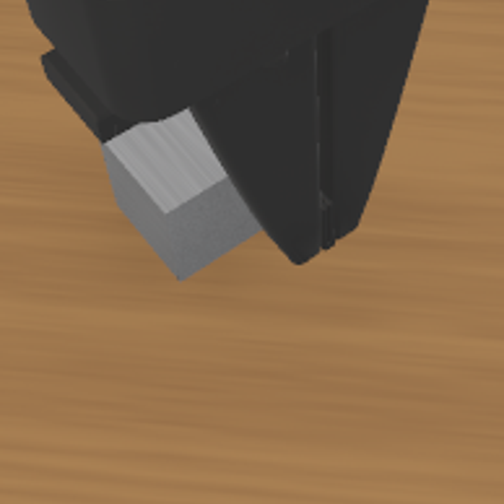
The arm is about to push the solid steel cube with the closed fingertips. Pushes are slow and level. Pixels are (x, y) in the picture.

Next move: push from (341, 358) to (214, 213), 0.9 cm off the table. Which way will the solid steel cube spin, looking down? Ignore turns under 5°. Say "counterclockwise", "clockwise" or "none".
none
